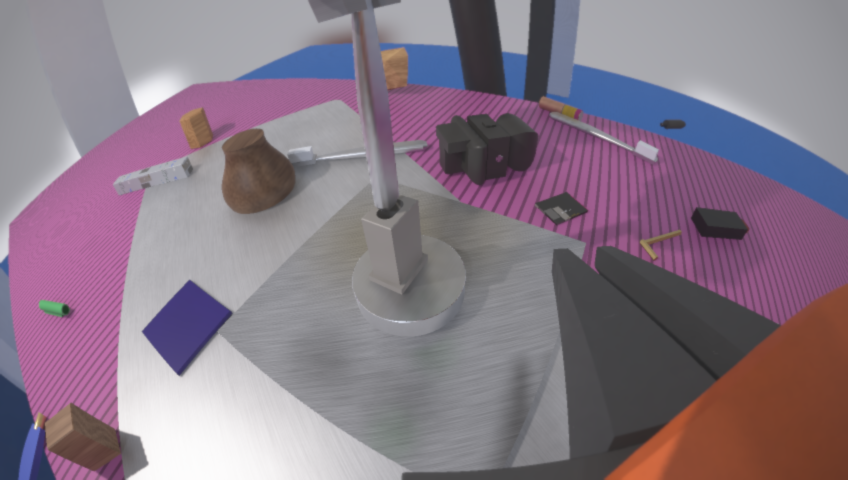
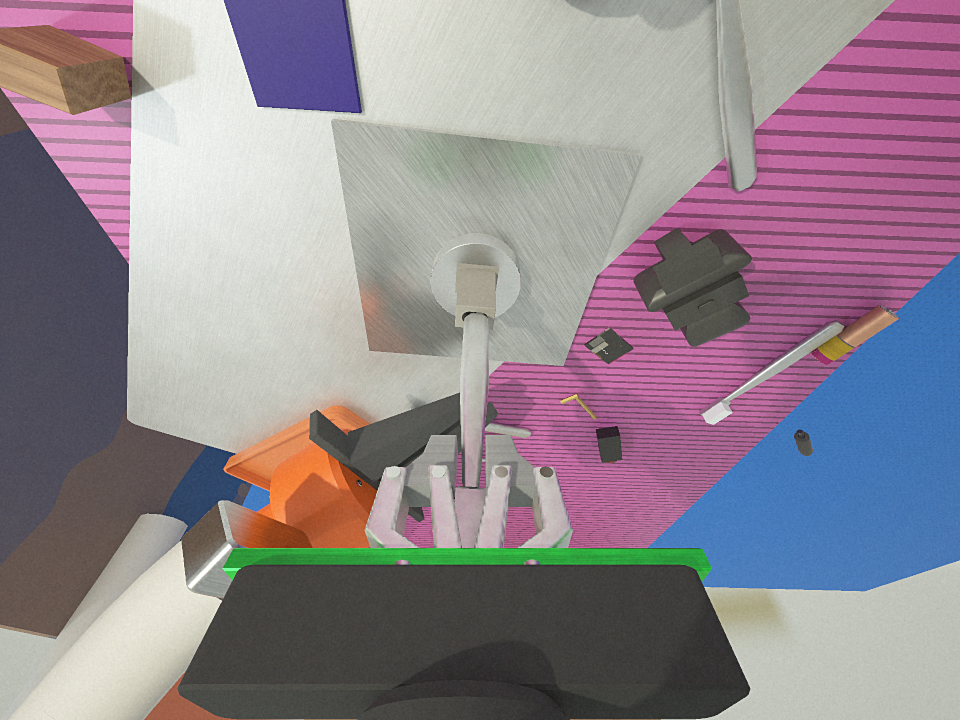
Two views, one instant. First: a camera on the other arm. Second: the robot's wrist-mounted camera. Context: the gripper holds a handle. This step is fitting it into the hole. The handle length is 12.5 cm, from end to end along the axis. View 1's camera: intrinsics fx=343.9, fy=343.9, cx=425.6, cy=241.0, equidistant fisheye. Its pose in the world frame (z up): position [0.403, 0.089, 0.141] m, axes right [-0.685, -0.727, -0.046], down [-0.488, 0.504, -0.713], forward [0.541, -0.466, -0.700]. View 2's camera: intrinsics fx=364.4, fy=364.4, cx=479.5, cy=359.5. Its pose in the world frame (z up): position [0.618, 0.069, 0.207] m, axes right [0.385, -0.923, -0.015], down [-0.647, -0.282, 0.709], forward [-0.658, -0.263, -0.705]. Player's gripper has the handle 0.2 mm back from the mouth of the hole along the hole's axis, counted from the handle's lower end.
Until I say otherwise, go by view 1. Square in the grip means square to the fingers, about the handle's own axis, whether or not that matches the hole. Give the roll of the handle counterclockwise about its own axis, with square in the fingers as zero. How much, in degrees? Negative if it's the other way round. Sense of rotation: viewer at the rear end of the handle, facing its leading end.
-6
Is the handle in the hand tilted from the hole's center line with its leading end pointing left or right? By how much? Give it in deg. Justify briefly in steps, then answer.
Leading end at (388, 206)
50 mm back along its center line: (372, 96)
If it were straight, that would be at (372, 96)
The difference has a component of 0.0 px left
At about 2.85 px/mm, that's 0.0 / 2.85 = 0.0 mm
Its rear end leans asin(0.0 / 50) = 0° that way
So: 0 deg
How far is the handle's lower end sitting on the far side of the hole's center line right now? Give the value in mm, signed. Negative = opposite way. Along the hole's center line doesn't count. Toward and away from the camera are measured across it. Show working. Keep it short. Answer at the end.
View 1: leading end at (388, 206), hole at (390, 208)
View 2: leading end at (476, 316), hole at (474, 318)
Let g be the gap along the axis, d the offset away from view 1's camera, and s the offset to the right in view 1
s ≈ -0.7 mm
In view 1 it looks 1.2 mm out along the axis: 0.78 g + 0.62 d = 1.2
In view 2 it looks -1.1 mm out along the axis: 0.62 g - 0.46 d + 0.63 s = -1.1
Solving: g = 0.2 mm, d = 1.7 mm
So: 1.7
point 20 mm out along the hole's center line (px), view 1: (384, 169)
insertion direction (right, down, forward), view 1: [0.05, 0.71, 0.70]
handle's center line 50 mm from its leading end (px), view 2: (474, 385)
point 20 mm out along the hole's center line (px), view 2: (473, 342)
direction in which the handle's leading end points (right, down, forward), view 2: [0.02, -0.71, 0.71]
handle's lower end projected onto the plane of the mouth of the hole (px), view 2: (476, 315)
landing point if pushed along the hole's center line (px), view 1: (388, 206)
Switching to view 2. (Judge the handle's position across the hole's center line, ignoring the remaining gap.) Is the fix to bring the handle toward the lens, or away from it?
Away from the lens, 1.6 mm.
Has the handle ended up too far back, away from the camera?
No
